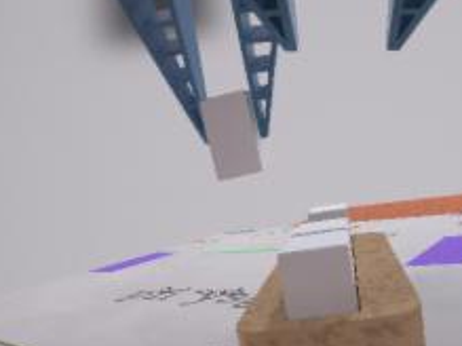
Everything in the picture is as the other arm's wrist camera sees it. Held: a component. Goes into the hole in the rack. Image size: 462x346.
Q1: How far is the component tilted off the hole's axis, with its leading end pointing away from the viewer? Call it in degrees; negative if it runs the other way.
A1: +8
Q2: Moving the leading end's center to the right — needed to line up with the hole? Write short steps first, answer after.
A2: Leading end at [246, 170], hole at [331, 256]
Gap along the axis ≈ 40.4 mm
Pushed straight in, it lands at [261, 266]
Its miss has a component of 70.6 px to the left
Scale that way ≈ 2.4 px/mm
Offset = 70.6 / 2.4 = 29.4 mm
Answer: Yes
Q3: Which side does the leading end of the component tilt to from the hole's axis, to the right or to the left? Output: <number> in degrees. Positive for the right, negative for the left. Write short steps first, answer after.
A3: Leading end at [246, 170]
30 mm back along its center line: [229, 99]
If it were straight, that would be at [236, 98]
The difference has a component of 6.4 px to the left
At about 2.43 px/mm, that's 6.4 / 2.43 = 2.6 mm
Its top leans asin(2.6 / 30) = 5° that way, so its leading end points to the right
Answer: +5
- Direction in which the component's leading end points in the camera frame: [0.20, 0.95, 0.23]
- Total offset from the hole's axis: 29.4 mm
